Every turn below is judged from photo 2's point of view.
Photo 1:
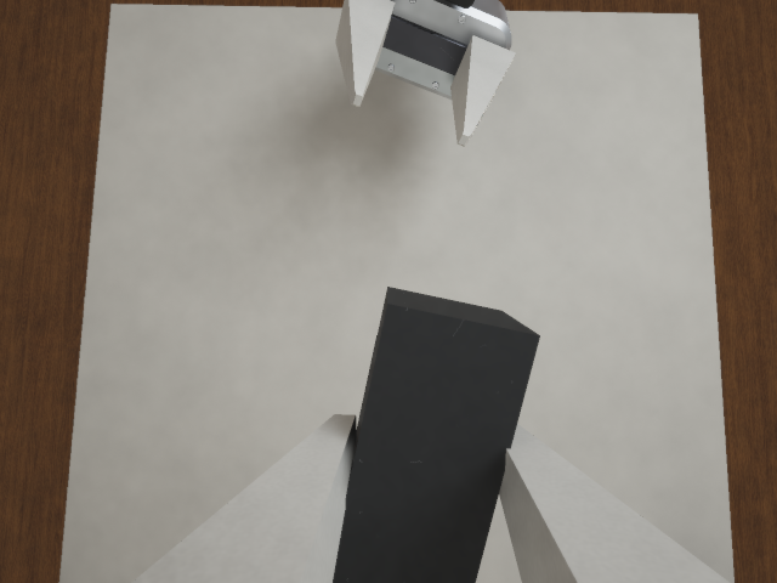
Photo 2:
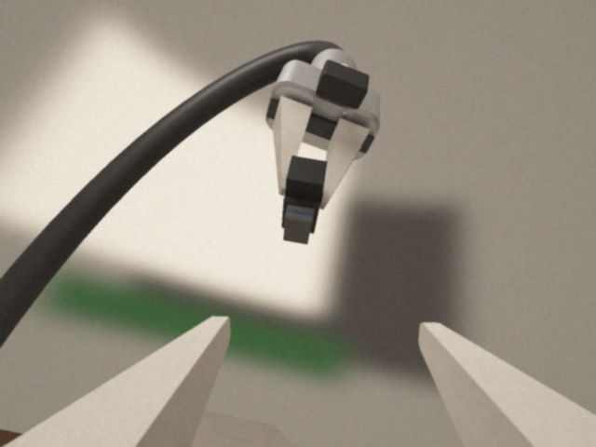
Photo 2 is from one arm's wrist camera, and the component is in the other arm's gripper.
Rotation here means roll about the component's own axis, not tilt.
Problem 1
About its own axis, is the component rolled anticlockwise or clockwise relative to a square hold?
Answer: anticlockwise
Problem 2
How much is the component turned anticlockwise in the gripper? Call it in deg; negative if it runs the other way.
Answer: +11
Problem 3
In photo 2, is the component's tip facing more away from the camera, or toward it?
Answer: toward
